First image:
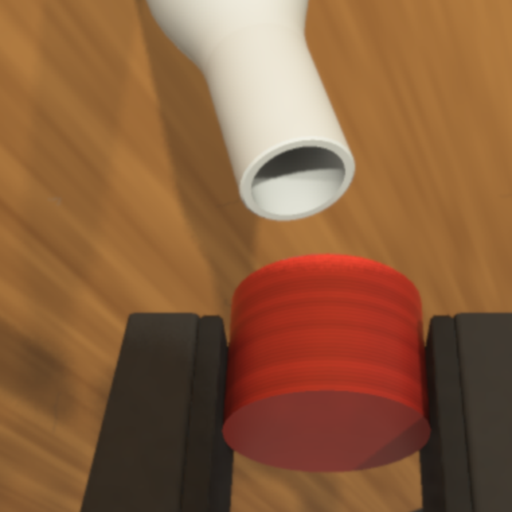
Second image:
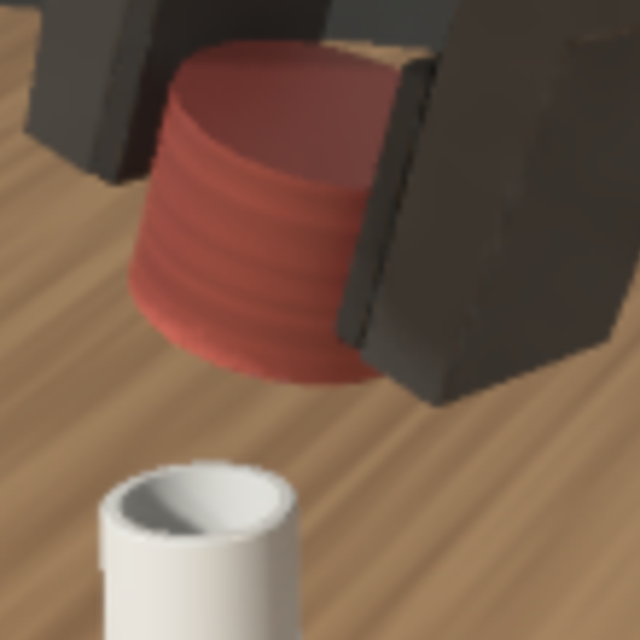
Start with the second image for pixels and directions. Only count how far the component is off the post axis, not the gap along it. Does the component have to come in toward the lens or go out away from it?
in
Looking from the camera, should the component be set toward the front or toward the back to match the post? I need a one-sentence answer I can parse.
It should be set toward the front.
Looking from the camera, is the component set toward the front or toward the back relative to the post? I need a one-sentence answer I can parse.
It is set toward the back.
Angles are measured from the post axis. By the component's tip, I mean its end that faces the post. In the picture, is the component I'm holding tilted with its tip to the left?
Yes
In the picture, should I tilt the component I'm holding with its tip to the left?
No
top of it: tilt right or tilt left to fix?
left
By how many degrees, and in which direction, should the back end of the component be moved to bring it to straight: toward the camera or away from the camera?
9°, away from the camera
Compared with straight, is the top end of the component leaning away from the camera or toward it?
Toward
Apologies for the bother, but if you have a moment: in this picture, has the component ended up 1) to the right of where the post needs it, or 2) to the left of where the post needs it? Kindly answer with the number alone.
1
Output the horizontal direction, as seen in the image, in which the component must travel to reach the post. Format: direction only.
left
